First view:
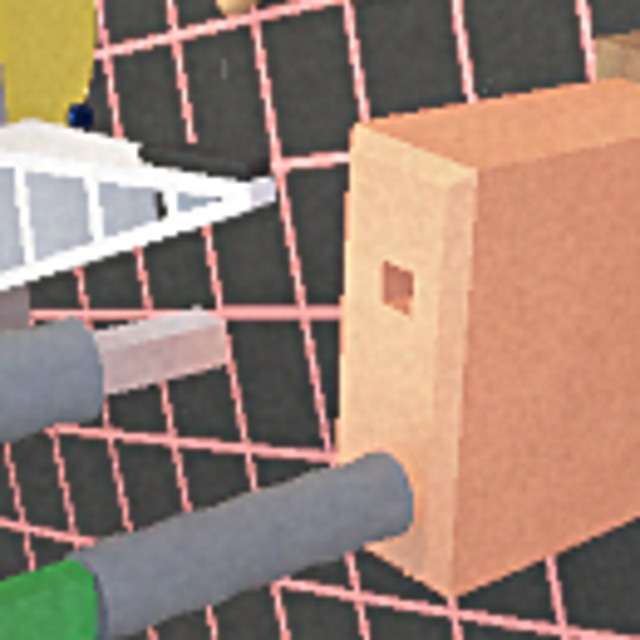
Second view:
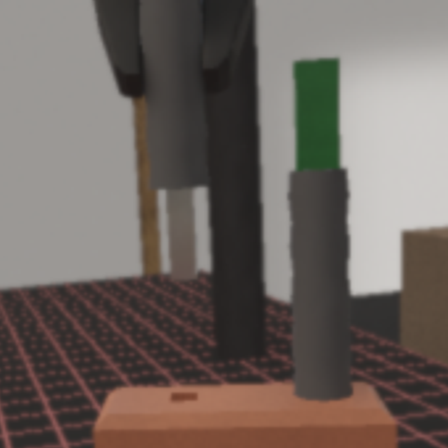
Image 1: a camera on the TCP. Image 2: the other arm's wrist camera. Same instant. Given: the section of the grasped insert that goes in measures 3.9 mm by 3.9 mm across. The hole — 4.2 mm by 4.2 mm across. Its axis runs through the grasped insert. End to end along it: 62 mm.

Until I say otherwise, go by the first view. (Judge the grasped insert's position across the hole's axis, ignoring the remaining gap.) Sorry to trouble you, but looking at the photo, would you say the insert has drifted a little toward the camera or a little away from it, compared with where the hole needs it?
away

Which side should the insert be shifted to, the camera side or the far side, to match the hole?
The camera side, 2 mm.

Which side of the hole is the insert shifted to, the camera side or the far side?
The far side, 2 mm.
